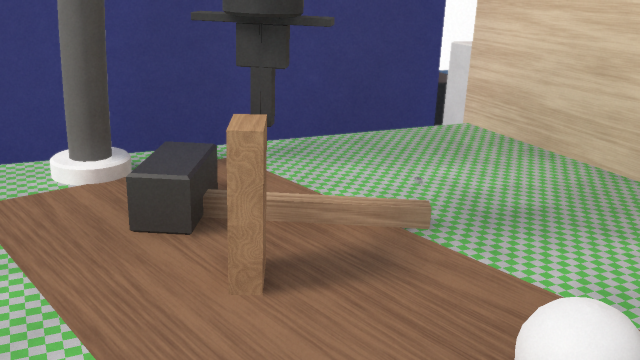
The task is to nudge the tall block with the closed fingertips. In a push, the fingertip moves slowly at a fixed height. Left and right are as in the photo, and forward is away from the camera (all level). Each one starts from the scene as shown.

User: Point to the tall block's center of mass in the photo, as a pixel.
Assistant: (247, 203)

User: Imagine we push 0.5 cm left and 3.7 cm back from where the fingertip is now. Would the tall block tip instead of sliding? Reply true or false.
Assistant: true

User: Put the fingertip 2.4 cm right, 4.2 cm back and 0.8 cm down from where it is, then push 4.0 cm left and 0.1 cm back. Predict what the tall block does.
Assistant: It starts to tip over.
